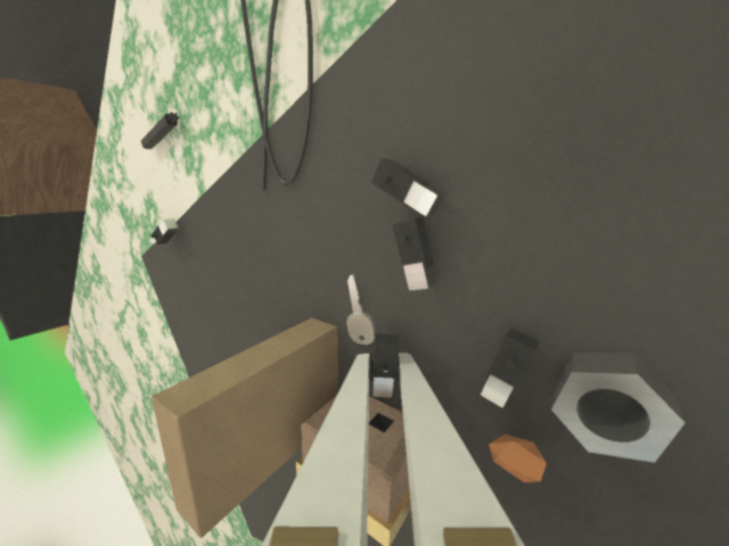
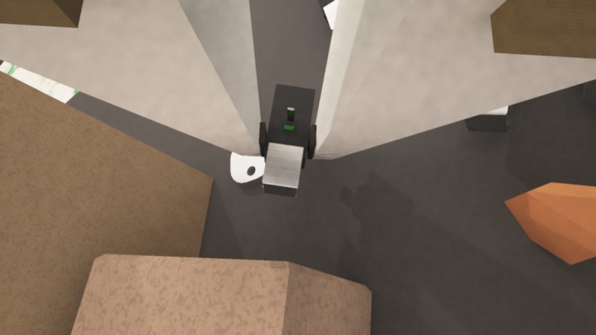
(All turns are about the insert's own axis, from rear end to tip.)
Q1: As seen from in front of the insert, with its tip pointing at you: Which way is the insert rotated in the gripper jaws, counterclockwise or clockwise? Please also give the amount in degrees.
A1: 0°
